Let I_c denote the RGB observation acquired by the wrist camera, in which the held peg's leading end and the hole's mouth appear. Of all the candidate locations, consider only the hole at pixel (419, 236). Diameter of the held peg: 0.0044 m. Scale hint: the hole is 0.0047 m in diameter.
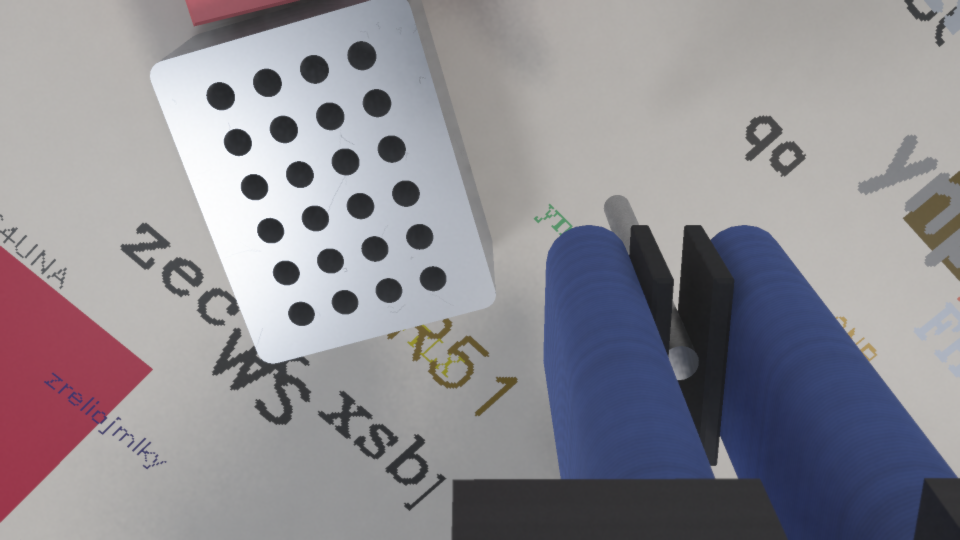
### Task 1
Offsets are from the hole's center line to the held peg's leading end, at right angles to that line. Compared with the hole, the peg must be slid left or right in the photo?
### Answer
Left
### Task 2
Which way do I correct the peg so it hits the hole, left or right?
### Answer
left
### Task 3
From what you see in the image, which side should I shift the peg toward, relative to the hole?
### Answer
The left
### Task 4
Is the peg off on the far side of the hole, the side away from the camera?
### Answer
No
